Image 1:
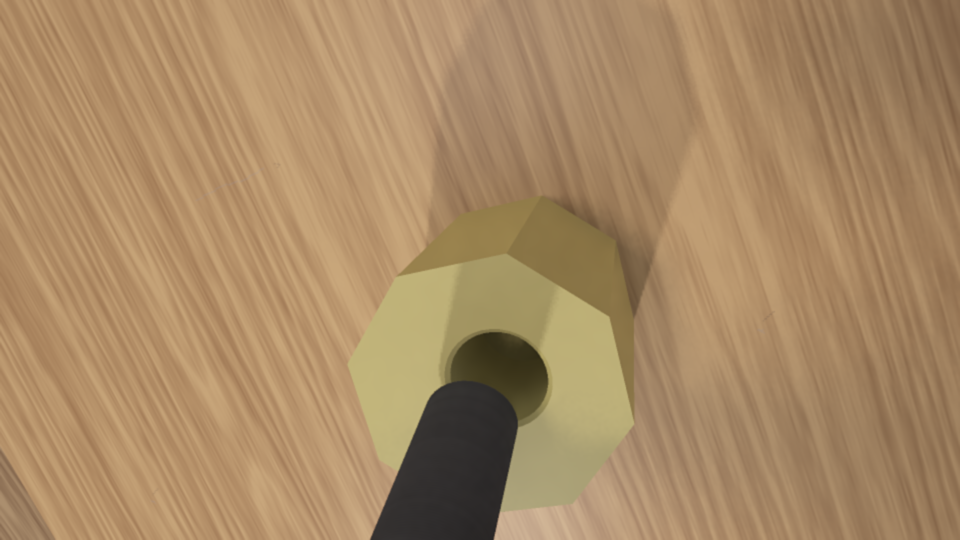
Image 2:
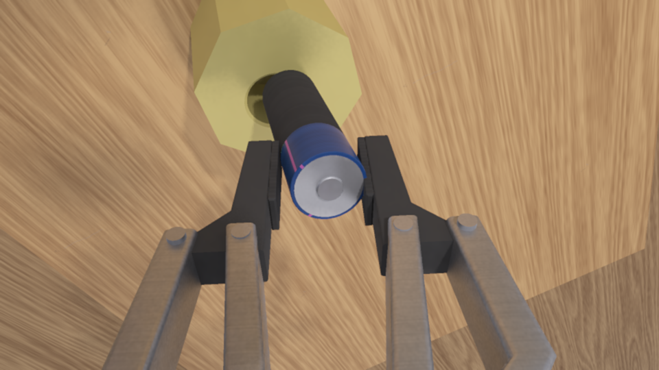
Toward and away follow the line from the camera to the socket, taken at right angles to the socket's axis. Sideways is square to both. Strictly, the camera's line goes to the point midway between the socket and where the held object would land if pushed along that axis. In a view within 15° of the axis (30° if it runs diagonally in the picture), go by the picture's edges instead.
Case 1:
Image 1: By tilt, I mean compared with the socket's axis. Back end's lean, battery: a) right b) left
a
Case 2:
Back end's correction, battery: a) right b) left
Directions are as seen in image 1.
b
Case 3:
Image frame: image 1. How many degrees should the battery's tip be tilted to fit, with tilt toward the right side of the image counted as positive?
4°
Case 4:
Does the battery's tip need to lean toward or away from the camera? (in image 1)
It needs to lean away from the camera.
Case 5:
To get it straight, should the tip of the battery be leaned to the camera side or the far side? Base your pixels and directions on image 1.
Lean it 8° to the far side.
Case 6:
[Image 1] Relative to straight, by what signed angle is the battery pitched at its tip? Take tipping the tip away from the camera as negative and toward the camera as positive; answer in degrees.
+8°
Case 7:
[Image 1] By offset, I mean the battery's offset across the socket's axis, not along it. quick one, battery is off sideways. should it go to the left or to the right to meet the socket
to the right
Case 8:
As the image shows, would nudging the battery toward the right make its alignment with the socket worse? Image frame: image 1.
No
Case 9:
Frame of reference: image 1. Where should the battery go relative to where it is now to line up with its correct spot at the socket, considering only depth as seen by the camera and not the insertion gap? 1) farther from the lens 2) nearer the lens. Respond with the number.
2
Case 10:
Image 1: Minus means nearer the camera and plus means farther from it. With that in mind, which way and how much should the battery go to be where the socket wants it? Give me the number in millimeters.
-7 mm
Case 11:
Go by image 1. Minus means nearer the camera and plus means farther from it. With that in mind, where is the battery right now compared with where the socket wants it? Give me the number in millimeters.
+7 mm
